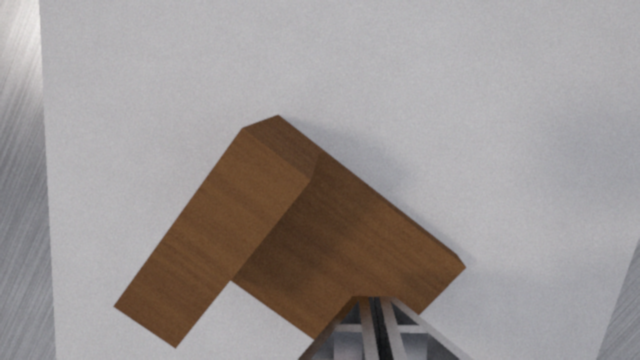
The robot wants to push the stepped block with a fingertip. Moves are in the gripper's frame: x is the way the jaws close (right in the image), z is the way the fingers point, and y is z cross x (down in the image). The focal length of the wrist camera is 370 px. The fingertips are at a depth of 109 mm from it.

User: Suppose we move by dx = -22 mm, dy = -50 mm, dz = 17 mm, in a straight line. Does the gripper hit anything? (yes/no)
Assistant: yes

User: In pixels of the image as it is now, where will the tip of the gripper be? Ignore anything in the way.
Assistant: (299, 139)

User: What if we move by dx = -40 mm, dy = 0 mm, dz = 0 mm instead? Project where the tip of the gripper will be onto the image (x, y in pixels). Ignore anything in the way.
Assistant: (238, 311)

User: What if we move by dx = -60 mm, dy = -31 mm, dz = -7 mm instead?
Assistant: (152, 220)
